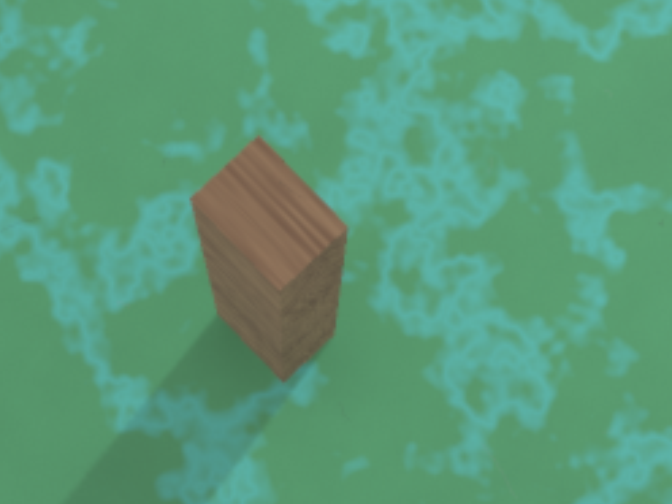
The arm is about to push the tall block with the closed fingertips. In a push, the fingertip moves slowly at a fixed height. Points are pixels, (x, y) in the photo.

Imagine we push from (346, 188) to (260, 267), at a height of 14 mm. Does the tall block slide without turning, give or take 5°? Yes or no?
No
